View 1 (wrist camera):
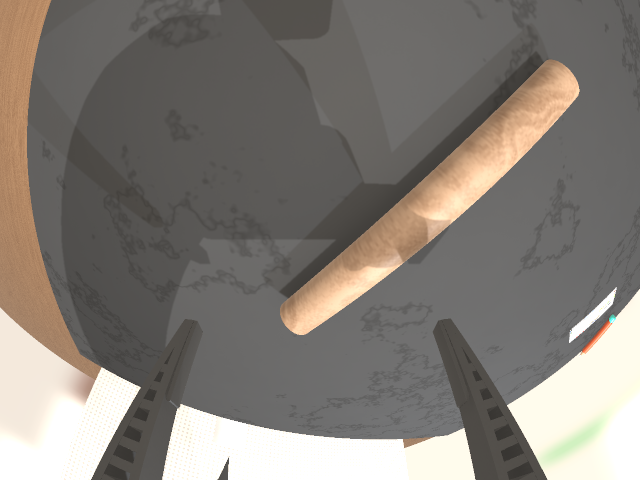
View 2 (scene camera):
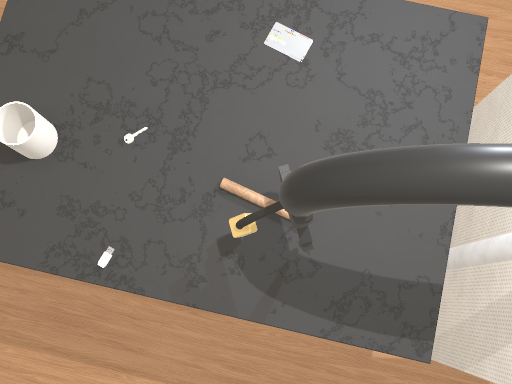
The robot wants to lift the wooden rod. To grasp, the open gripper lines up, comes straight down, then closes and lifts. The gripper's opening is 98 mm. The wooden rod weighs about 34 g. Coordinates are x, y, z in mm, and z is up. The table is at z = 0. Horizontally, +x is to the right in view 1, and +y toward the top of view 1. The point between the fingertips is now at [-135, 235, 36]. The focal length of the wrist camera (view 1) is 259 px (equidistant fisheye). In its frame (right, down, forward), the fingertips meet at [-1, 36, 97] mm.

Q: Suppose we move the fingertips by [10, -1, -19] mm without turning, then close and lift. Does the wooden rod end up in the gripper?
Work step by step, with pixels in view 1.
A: Open fingertips: [232, 296] and [440, 294]
Their height above the table: 17 mm
Way in: clear.
The fingers overlap it by 3 mm from their tips.
They meet a corner or a slope.
That's too steep for friction to hold.
Answer: No

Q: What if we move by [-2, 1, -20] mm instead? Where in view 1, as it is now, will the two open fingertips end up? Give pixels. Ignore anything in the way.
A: [208, 292] and [417, 292]

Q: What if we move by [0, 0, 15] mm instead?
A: [190, 355] and [445, 354]
